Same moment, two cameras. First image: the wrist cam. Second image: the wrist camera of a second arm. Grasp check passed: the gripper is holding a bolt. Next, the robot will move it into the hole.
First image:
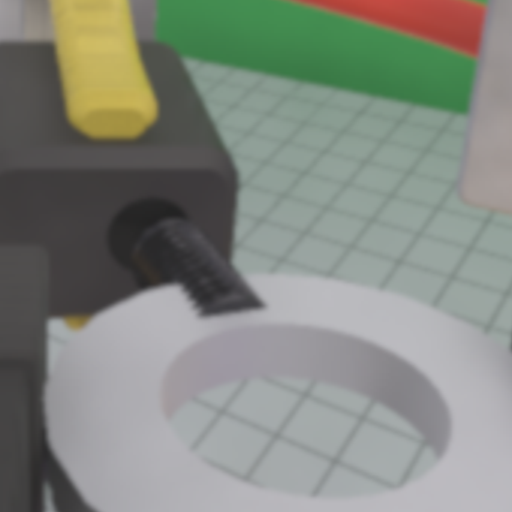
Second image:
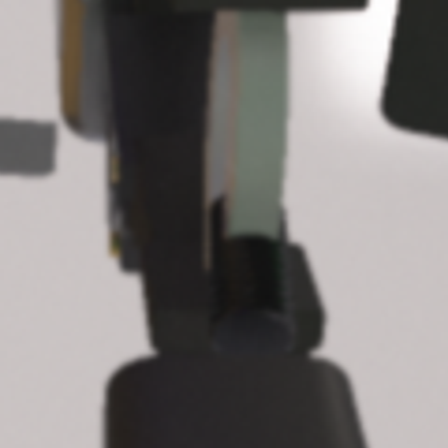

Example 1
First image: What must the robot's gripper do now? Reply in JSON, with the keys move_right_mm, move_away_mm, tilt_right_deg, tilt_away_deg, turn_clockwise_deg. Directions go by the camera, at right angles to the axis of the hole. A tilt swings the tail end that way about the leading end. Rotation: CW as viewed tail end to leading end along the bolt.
{"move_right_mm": -1.6, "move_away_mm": 3.4, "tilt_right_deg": -11, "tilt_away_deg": 1, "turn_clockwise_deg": 0}

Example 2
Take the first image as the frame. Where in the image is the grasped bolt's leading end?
(169, 256)

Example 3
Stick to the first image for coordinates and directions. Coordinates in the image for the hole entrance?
(149, 236)

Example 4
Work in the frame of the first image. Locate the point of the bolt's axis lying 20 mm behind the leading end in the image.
(238, 347)

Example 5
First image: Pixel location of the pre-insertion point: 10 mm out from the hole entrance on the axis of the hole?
(161, 278)

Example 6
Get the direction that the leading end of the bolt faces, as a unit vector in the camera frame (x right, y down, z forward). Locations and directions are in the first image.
[-0.27, -0.27, 0.93]

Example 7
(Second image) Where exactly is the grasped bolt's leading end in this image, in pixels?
(252, 339)

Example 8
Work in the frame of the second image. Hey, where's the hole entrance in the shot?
(229, 420)

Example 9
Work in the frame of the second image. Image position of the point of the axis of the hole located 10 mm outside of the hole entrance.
(220, 350)

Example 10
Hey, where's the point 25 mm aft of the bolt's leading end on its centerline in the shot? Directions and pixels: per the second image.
(244, 173)

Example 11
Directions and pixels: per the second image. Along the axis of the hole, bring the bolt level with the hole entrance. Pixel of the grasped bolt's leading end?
(266, 416)

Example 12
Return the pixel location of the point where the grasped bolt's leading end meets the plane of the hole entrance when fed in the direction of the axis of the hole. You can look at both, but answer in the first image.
(155, 210)
